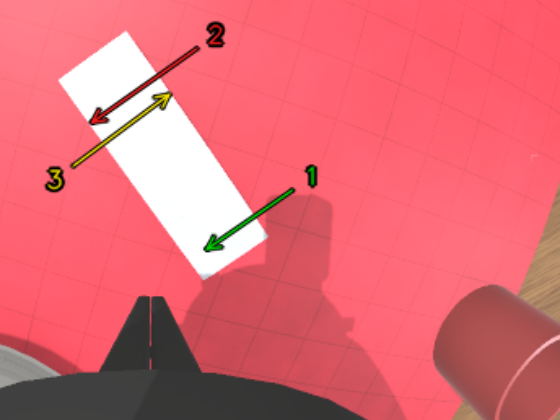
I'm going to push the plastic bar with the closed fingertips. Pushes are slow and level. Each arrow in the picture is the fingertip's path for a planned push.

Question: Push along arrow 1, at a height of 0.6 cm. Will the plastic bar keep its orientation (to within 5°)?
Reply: No
